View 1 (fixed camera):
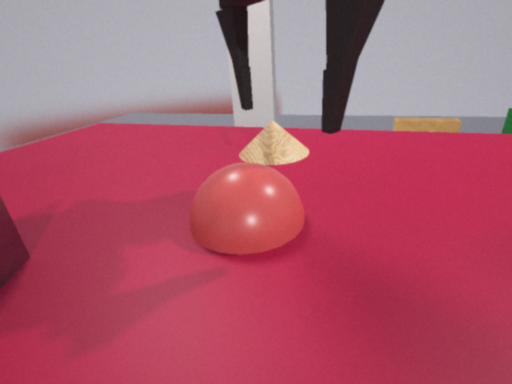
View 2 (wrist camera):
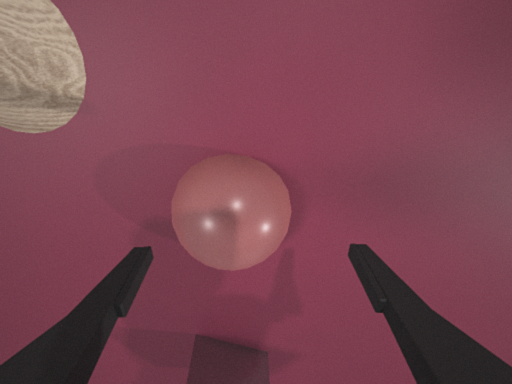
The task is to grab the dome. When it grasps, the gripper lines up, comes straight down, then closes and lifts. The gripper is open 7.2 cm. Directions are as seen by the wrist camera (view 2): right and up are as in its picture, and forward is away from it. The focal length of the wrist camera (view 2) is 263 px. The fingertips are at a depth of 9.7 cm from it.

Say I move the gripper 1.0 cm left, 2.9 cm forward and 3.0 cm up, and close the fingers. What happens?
The fingers miss it, and close on air.

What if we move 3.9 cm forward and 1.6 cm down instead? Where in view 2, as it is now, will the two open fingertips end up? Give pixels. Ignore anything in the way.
[182, 265] and [321, 263]

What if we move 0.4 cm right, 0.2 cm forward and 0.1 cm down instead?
[164, 252] and [356, 249]

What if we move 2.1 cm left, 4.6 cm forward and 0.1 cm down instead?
[147, 234] and [280, 232]

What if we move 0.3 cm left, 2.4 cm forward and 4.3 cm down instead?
[166, 332] and [322, 329]

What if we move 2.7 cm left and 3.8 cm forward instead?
[128, 234] and [269, 233]

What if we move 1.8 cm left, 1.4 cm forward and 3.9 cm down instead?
[124, 336] and [295, 333]

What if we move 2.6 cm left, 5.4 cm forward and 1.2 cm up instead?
[144, 208] and [270, 207]

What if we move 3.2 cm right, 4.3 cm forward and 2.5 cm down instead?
[245, 279] and [380, 277]
